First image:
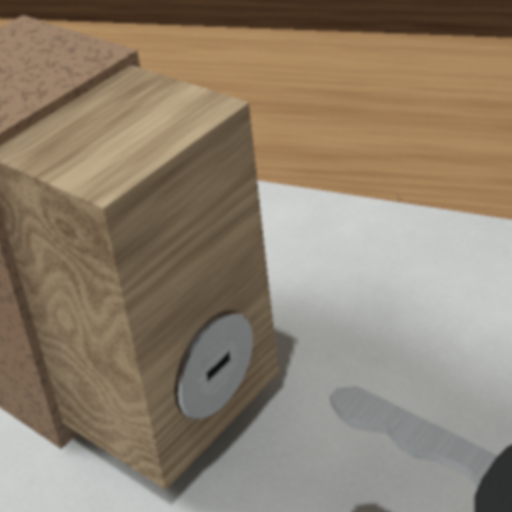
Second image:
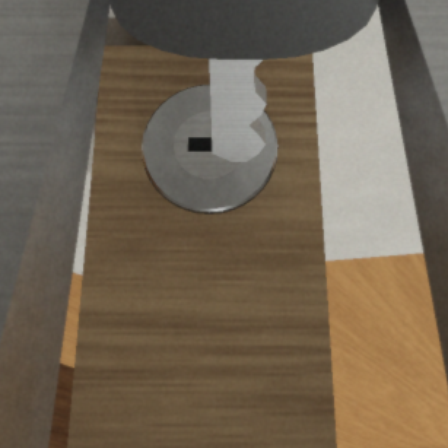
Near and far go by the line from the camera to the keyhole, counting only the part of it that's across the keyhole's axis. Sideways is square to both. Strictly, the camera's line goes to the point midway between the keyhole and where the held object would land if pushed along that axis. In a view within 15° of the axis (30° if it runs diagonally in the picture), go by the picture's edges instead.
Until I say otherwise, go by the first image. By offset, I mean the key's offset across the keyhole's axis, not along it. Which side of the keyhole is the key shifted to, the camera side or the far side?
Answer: The camera side, 16.4 mm.
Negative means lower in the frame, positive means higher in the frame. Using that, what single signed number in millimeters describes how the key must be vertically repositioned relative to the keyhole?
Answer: -5.5 mm
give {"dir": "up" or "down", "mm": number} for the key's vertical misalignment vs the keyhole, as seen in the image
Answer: {"dir": "up", "mm": 5.5}
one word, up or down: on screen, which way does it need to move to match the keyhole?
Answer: down
